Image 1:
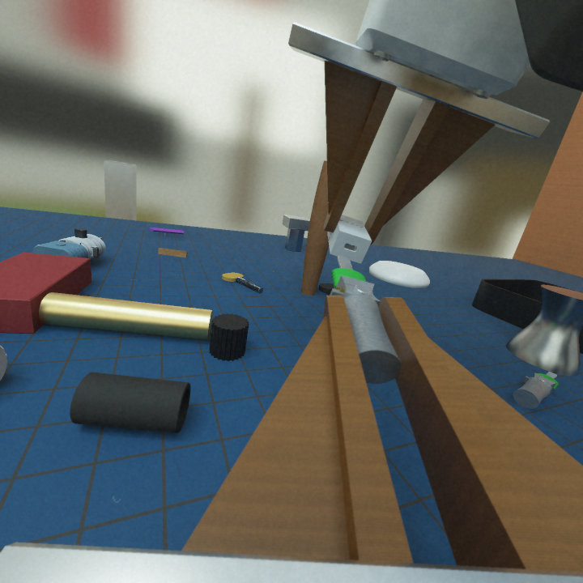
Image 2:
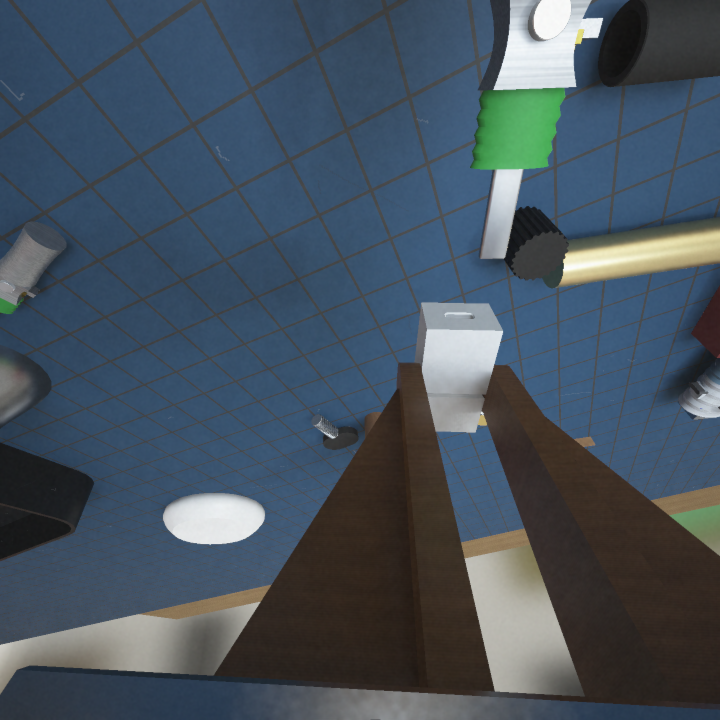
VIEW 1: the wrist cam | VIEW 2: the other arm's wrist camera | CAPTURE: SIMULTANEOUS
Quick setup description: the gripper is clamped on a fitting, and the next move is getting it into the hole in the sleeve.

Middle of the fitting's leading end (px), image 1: [343, 258]
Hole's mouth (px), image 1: [350, 247]
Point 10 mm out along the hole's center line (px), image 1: [353, 256]
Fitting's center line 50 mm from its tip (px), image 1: [366, 339]
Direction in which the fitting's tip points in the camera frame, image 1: [0.04, -0.50, 0.86]
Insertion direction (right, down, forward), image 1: [0.07, -0.50, 0.87]
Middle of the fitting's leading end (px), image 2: [491, 257]
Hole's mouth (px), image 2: [459, 315]
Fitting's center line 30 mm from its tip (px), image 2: [530, 50]
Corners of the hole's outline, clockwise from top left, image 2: [445, 312], [472, 313], [474, 318], [446, 318]
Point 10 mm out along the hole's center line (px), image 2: [468, 269]
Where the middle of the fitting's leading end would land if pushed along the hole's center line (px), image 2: [479, 313]
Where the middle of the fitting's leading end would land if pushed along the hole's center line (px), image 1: [340, 246]

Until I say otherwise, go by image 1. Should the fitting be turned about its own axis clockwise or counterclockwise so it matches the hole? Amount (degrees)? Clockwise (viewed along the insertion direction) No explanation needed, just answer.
Clockwise, 2°

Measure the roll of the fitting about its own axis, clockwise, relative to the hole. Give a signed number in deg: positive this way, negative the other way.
-2

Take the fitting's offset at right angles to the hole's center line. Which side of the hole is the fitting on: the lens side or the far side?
the lens side

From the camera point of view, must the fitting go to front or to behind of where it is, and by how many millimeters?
To behind, 1.6 mm

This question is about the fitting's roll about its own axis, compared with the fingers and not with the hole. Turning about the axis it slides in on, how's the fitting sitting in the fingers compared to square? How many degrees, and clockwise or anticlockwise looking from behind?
15 degrees clockwise

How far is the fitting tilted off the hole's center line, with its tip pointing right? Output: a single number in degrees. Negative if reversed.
-1

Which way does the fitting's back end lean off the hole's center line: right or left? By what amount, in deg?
Right, 1°

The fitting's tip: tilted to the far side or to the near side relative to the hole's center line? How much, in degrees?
Near side, 1°

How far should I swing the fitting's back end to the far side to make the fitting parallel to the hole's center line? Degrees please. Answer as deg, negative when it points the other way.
-1

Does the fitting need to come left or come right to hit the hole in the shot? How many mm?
Right, 4.0 mm

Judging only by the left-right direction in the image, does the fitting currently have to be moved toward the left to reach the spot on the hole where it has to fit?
No

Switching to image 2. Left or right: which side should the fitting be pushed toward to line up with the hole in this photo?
left
